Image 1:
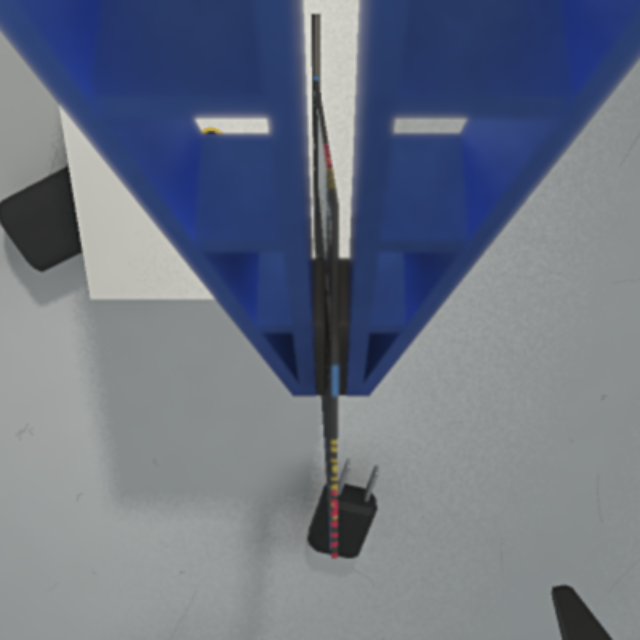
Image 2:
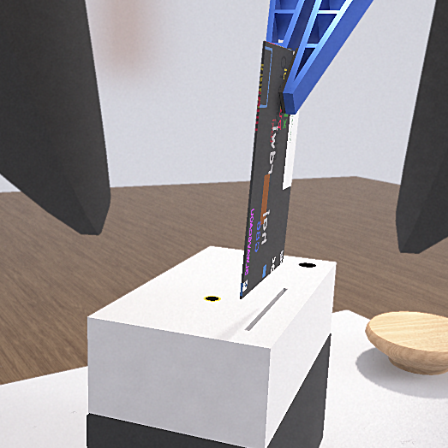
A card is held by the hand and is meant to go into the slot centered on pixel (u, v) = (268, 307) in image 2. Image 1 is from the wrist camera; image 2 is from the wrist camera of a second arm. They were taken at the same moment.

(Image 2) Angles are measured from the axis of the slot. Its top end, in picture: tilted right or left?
right
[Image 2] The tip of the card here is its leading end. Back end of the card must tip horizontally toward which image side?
Left
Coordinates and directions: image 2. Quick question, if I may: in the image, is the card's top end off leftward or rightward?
It is off 2° rightward.
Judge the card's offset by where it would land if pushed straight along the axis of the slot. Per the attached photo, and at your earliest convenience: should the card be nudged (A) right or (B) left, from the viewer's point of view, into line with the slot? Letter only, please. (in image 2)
A
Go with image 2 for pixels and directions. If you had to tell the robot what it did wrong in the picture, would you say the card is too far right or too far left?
I'd say it's too far left.
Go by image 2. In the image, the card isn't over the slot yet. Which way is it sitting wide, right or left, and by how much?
Left, 3 mm
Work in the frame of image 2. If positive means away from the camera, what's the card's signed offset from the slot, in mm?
-9 mm
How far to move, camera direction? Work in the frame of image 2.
9 mm away from the camera.
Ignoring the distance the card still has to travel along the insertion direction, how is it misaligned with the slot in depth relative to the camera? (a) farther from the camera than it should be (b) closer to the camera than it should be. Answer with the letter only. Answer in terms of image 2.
b
